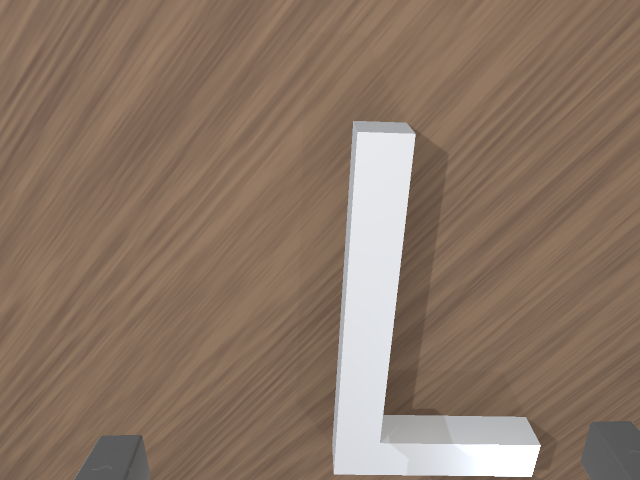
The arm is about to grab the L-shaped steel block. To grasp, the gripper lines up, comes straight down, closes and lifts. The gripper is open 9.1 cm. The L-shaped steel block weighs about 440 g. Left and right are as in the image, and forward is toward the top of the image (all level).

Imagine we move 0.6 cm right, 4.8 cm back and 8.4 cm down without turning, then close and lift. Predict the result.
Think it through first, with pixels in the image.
Open fingertips: [238, 376] and [471, 370]
Their height above the table: 0.6 cm
Way in: clear.
The fingers overlap it by 1.0 cm from their tips.
Width at the pads: 1.7 cm
Once gripped, the pads press on it head-on.
Weight: about 440 g
Center of mass: [395, 362], 1.5 cm horizontally from the middle of where it's gripped
The pads can hold that.
Answer: It's held firmly, and lifts cleanly.

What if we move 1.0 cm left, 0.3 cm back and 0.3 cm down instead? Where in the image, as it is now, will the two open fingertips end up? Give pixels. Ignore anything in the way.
[107, 457] and [531, 445]
